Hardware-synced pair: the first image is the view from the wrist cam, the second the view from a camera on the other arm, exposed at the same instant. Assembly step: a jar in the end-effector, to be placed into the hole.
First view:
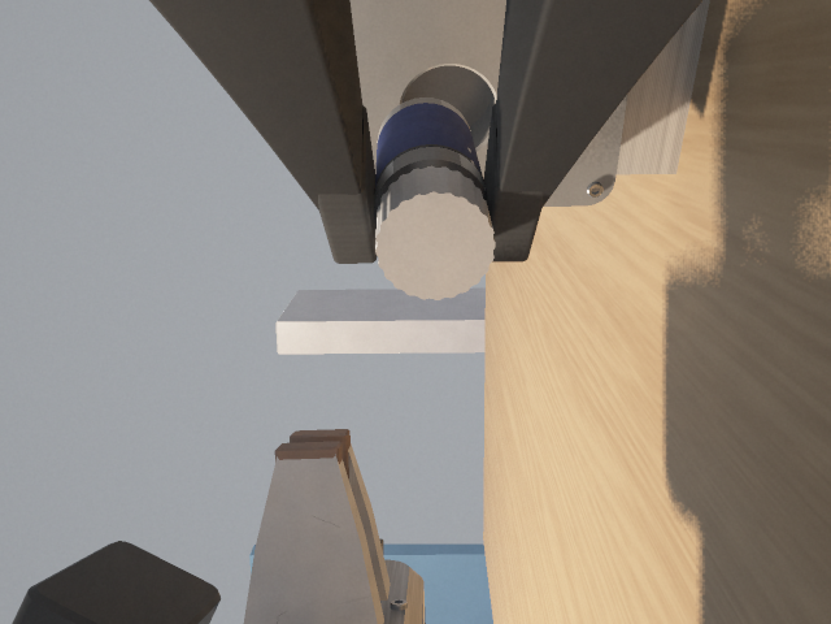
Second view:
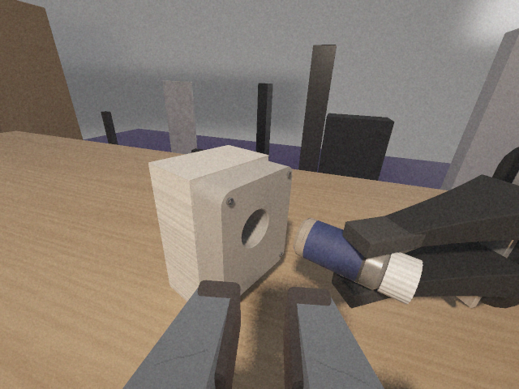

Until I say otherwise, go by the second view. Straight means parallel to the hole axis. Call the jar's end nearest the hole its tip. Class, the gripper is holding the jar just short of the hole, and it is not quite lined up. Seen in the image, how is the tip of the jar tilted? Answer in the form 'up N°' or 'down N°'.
down 2°
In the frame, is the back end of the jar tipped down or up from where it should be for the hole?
up
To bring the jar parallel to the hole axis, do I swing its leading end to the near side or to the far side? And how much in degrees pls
Far side, 5 degrees
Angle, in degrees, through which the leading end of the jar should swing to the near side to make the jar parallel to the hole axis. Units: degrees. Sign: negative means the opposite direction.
-5
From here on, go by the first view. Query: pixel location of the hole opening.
(448, 113)
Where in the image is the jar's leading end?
(424, 141)
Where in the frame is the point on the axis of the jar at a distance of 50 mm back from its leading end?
(434, 234)
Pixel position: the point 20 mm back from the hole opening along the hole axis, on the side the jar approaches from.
(450, 145)
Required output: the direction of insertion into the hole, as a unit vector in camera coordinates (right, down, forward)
[0.01, -0.59, 0.81]
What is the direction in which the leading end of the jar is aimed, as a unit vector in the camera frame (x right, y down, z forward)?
[-0.02, -0.52, 0.86]
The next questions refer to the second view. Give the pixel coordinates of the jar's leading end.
(300, 234)
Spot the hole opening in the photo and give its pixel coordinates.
(256, 228)
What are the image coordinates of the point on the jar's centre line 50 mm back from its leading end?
(400, 276)
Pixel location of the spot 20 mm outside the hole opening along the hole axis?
(282, 241)
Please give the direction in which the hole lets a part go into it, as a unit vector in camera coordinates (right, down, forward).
[-0.78, -0.30, 0.56]
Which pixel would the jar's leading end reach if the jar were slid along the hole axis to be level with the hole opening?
(261, 216)
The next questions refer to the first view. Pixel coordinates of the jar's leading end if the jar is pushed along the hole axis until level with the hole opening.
(424, 96)
